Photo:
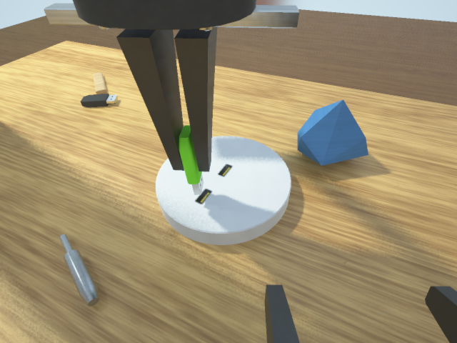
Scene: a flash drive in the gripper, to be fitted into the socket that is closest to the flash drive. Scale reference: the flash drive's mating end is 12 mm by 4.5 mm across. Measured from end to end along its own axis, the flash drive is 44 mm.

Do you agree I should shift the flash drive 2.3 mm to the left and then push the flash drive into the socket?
No. That move goes the wrong way. Swing the flash drive's rear end 3° to the right and 5° toward the viewer, pivoting on its bottom. Turn it 25° clockwise, as seen from its rear end. Move the flash drive 2.3 mm to the right. Then guide it straight in.

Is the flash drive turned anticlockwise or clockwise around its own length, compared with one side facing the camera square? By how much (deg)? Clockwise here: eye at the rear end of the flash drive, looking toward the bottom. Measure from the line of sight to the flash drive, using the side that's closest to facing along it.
clockwise, 19°

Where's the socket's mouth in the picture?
(203, 196)

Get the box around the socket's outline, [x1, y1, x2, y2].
[195, 188, 212, 204]

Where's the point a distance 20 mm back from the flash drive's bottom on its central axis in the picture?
(193, 164)

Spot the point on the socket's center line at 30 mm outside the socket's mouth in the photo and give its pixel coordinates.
(199, 163)

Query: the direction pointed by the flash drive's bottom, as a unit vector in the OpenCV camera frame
[0.10, 0.76, 0.64]

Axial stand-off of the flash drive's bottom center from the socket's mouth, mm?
7.8 mm

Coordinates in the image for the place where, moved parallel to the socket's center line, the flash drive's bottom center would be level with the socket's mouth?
(200, 196)

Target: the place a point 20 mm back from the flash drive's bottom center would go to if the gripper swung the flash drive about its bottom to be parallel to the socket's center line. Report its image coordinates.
(195, 166)
